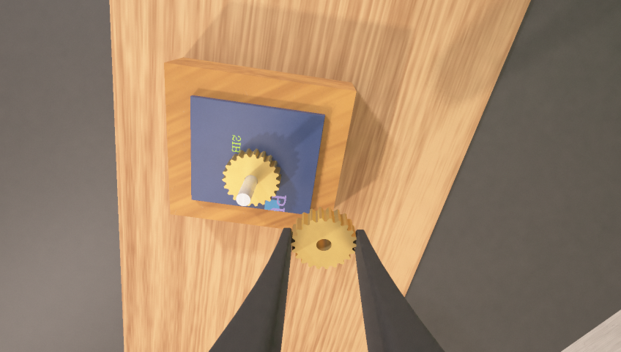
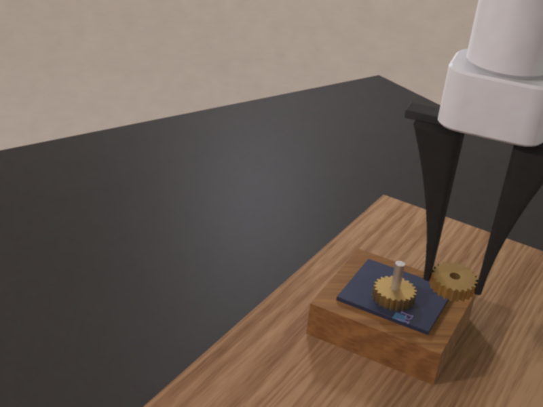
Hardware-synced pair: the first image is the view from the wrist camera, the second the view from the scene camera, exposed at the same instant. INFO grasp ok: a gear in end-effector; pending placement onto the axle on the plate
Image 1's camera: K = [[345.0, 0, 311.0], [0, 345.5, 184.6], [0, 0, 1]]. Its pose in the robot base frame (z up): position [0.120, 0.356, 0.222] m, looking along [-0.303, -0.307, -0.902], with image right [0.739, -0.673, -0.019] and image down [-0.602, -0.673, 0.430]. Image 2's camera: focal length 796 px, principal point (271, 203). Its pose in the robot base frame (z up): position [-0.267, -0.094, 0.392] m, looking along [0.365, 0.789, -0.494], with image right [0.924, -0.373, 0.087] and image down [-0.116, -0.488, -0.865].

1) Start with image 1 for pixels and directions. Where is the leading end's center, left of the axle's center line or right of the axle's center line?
Right
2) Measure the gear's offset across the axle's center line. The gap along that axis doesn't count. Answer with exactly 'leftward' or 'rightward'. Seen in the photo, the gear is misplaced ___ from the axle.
rightward
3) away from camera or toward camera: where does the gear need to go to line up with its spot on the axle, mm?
toward camera, 9.1 mm
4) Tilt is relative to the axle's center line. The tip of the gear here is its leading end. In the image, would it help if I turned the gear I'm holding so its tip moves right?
Yes
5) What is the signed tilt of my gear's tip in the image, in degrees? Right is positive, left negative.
-2°
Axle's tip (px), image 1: (243, 199)
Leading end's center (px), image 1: (323, 232)
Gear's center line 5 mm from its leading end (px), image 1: (323, 238)
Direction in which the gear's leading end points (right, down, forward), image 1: [-0.01, -0.51, 0.86]
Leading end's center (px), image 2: (452, 286)
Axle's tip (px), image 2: (400, 263)
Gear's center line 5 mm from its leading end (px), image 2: (453, 281)
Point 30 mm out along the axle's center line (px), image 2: (407, 229)
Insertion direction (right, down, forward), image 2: [-0.09, 0.87, 0.49]
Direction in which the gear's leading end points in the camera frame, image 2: [-0.08, 0.82, 0.57]
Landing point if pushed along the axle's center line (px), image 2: (451, 290)
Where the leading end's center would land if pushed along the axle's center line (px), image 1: (323, 228)
